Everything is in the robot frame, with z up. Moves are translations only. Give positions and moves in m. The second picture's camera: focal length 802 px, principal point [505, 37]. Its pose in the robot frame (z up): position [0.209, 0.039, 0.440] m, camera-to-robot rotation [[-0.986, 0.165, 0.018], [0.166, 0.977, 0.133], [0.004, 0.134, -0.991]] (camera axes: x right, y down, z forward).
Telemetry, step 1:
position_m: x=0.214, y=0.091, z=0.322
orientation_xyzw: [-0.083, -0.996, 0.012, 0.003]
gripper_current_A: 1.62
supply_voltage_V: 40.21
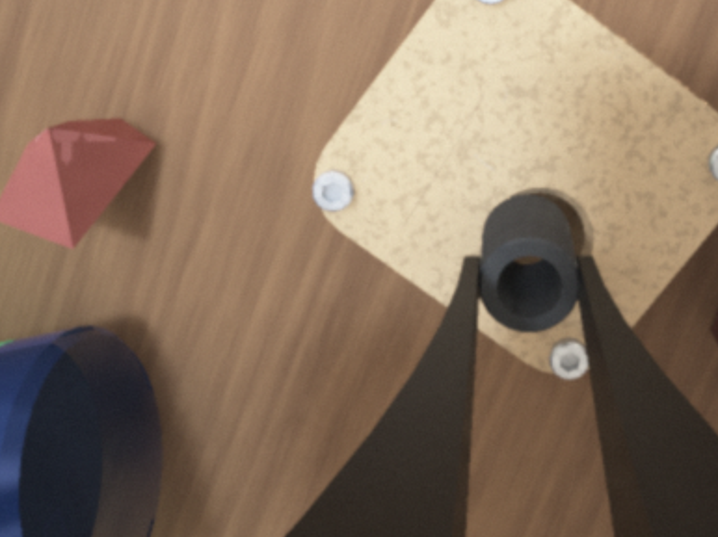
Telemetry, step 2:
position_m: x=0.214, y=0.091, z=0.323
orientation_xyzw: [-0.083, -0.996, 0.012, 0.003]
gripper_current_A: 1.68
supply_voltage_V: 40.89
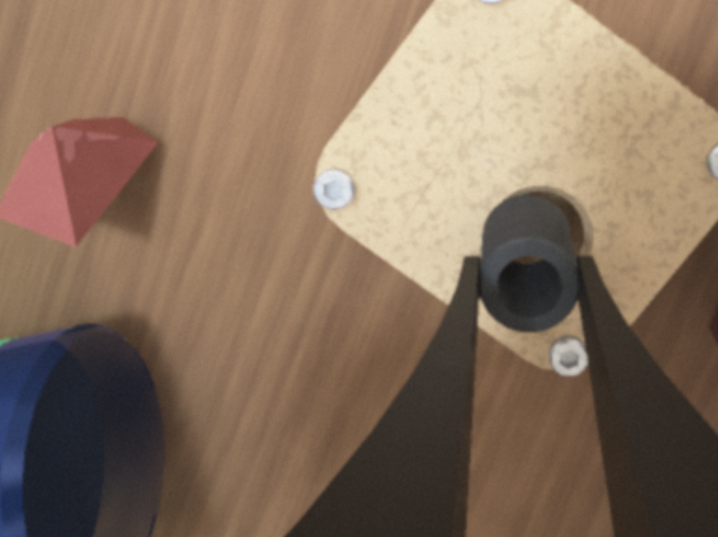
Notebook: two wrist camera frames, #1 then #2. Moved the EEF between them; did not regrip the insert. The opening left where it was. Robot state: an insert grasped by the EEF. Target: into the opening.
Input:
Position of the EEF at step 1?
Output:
x=0.214, y=0.091, z=0.322
